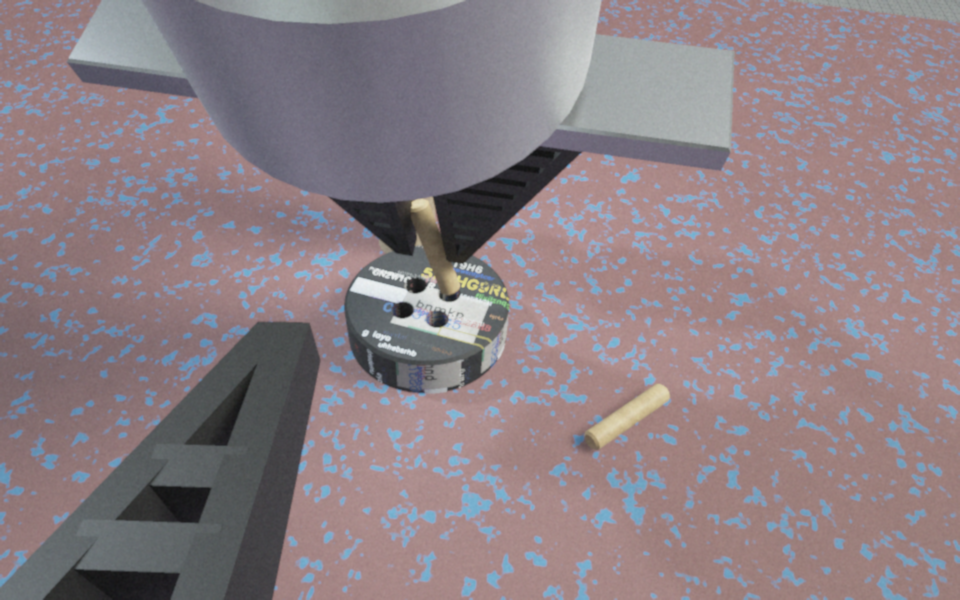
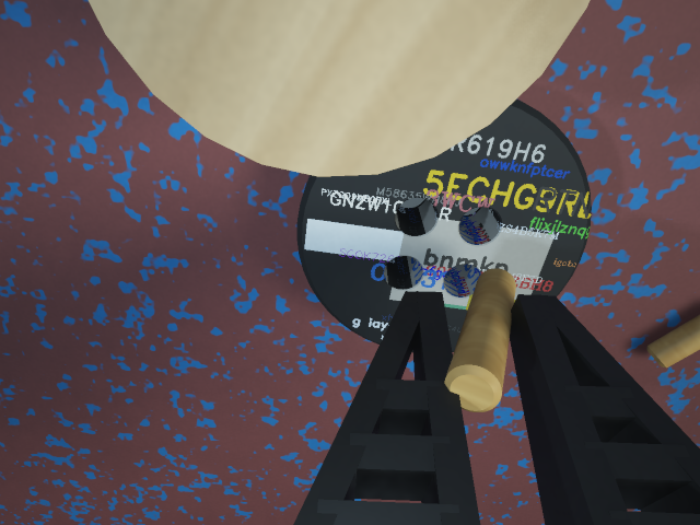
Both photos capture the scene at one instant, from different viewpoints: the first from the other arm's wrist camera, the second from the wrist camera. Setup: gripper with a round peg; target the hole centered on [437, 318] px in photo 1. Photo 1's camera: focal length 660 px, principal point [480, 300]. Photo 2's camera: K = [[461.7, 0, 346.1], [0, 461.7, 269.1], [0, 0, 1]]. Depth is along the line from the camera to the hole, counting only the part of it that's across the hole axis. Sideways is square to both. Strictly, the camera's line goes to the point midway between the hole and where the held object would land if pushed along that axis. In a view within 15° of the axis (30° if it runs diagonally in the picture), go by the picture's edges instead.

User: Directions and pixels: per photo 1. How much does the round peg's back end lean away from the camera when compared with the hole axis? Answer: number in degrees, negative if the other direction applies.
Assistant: 10
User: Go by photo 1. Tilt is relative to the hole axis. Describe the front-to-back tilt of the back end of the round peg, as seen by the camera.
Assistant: Leaning away from the camera
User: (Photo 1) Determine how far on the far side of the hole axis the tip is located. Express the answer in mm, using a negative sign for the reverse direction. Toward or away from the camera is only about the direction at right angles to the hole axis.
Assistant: 3.7
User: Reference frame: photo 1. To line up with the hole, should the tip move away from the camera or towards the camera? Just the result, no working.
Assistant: towards
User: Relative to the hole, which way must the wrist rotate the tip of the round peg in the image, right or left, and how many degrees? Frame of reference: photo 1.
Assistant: Left, 18 degrees
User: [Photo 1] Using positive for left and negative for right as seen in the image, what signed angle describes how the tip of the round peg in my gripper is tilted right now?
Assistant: -18°
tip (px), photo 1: [450, 290]
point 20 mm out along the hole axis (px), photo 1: [436, 267]
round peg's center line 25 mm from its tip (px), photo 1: [421, 214]
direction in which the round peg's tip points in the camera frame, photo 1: [0.28, 0.77, 0.58]
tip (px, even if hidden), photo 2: [496, 284]
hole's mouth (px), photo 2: [463, 281]
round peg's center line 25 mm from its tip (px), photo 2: [475, 374]
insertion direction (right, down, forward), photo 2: [0.03, -0.49, 0.87]
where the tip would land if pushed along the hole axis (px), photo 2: [484, 259]
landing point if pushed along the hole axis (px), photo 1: [450, 309]
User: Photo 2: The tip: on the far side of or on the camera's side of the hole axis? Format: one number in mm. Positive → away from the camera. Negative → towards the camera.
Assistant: -2.5
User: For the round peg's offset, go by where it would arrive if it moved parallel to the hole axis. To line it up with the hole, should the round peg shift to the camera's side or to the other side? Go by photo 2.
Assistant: the other side
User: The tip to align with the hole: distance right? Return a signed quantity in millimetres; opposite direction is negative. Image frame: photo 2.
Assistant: -4.7
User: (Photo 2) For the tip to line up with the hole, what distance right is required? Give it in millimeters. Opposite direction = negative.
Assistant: -4.7
